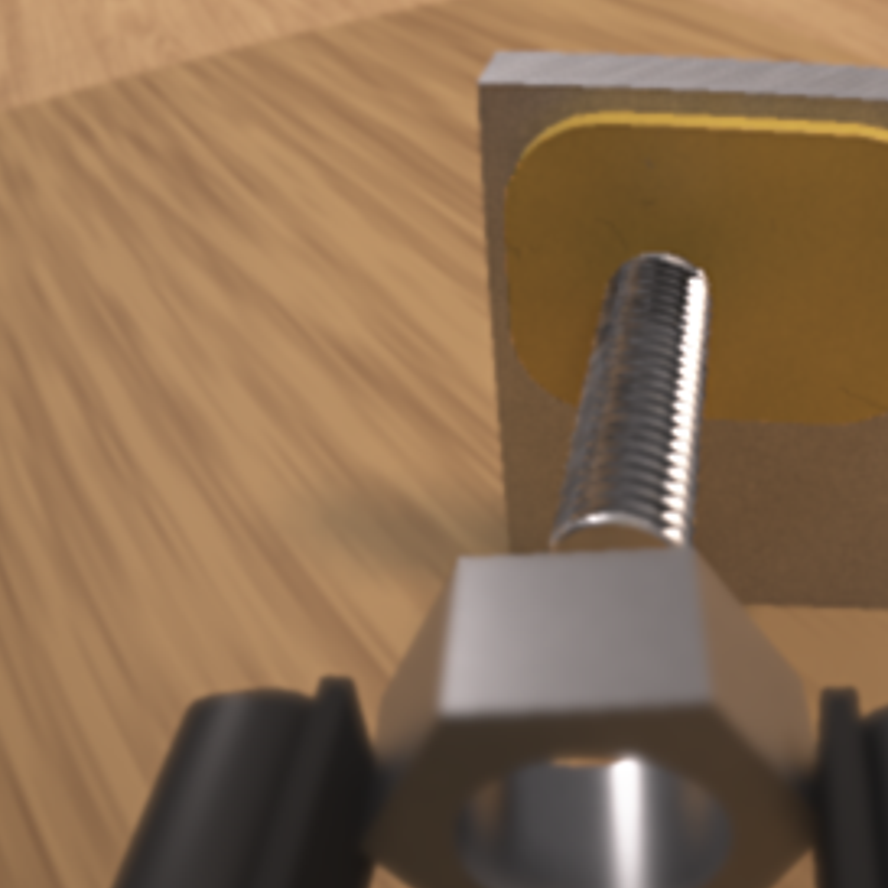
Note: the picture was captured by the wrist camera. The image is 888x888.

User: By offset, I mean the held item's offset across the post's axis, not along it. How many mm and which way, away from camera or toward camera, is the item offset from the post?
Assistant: 18.4 mm toward the camera.
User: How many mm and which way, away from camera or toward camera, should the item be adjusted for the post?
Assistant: 18.4 mm away from the camera.
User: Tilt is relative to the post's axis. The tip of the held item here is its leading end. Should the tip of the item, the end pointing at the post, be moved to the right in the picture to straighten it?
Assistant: Yes
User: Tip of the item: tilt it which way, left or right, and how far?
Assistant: 7° to the right
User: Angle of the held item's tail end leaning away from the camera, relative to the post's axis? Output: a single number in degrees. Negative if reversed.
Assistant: -3
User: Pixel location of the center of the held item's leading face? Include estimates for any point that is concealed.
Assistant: (589, 688)
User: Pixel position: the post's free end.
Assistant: (617, 575)
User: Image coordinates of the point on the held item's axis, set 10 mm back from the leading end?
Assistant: (592, 841)
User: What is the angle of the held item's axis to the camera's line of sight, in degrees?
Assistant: 46
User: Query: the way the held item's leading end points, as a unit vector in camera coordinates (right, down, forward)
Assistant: [-0.09, -0.49, 0.87]
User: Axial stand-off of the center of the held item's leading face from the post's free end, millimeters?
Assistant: 28.4 mm
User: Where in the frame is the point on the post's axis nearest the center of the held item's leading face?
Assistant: (575, 874)
